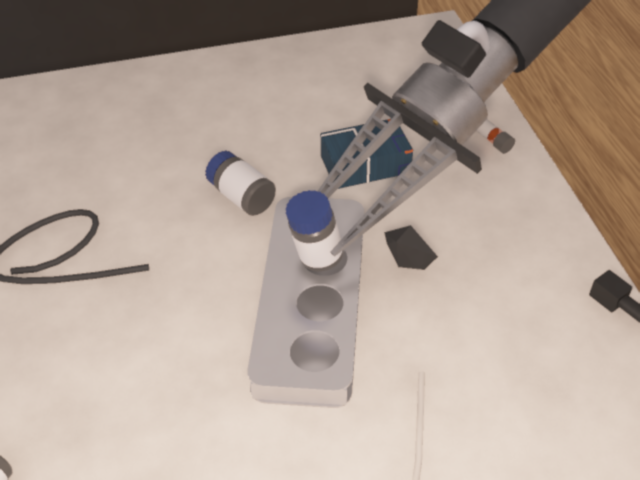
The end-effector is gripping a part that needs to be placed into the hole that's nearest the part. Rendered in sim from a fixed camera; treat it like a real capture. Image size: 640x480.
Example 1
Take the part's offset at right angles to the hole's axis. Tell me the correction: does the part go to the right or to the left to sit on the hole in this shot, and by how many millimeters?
To the right, 1.9 millimeters
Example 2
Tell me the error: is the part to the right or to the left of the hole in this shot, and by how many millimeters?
To the left, 1.9 millimeters
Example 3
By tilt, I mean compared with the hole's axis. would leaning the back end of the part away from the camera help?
yes
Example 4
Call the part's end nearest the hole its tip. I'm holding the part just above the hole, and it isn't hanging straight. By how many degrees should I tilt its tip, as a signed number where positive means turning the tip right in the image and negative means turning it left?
-10°
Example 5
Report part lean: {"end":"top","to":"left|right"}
{"end":"top","to":"left"}
